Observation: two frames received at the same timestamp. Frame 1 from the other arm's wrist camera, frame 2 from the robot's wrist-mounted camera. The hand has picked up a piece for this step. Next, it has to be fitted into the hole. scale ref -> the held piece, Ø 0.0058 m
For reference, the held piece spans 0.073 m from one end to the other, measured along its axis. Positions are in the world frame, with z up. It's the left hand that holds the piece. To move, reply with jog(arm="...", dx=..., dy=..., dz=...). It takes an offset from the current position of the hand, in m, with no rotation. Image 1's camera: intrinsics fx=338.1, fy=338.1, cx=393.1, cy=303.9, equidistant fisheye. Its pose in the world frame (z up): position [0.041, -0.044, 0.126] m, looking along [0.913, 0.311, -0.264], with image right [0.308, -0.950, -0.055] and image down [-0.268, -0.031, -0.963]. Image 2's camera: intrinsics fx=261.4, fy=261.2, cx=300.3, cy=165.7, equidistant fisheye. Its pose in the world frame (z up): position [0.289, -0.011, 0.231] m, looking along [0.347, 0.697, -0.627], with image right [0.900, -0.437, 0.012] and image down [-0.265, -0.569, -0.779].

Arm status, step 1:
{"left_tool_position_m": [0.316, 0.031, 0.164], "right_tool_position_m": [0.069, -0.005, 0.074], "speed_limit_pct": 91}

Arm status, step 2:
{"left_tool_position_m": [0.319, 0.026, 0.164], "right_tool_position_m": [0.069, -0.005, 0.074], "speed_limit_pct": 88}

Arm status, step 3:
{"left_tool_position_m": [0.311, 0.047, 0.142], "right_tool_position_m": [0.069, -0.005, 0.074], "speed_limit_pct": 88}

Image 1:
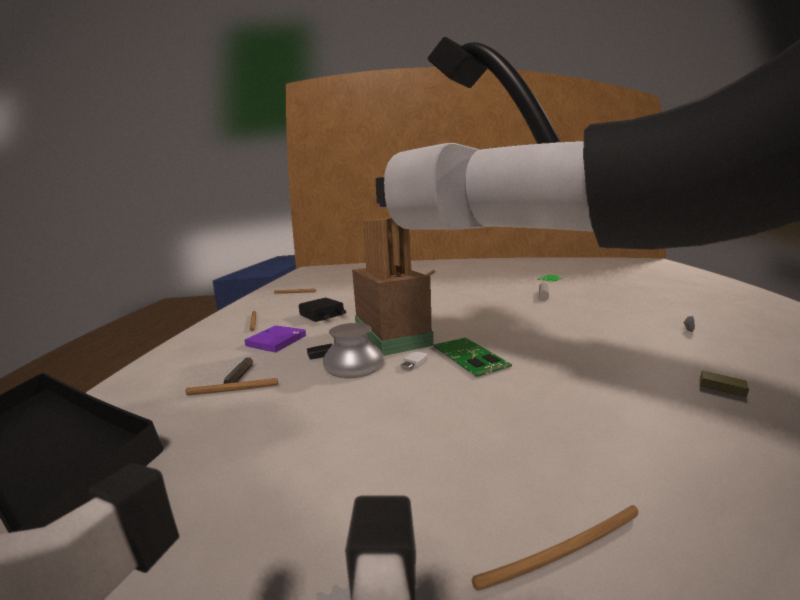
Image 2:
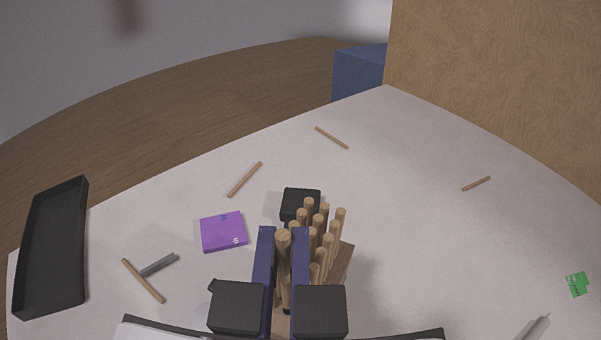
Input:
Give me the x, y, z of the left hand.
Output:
[0.311, 0.047, 0.142]
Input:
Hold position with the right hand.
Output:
jog(arm="right", dx=0.000, dy=0.000, dz=0.000)
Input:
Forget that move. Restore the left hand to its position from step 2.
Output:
jog(arm="left", dx=0.008, dy=-0.021, dz=0.022)
